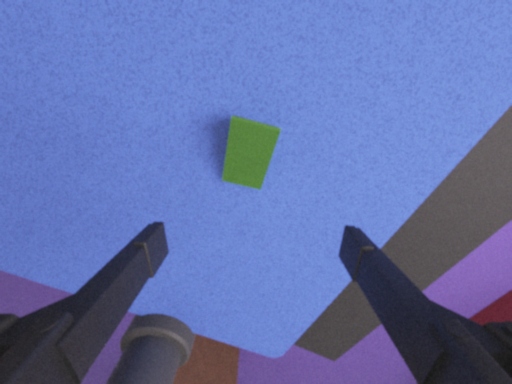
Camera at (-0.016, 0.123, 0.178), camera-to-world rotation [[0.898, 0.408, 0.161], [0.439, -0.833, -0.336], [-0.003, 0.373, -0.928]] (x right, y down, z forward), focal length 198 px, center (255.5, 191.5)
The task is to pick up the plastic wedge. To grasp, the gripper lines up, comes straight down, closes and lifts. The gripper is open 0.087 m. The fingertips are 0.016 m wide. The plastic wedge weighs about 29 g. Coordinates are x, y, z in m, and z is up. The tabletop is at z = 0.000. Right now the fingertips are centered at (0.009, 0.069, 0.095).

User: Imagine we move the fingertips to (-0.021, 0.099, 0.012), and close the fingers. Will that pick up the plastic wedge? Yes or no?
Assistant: Yes
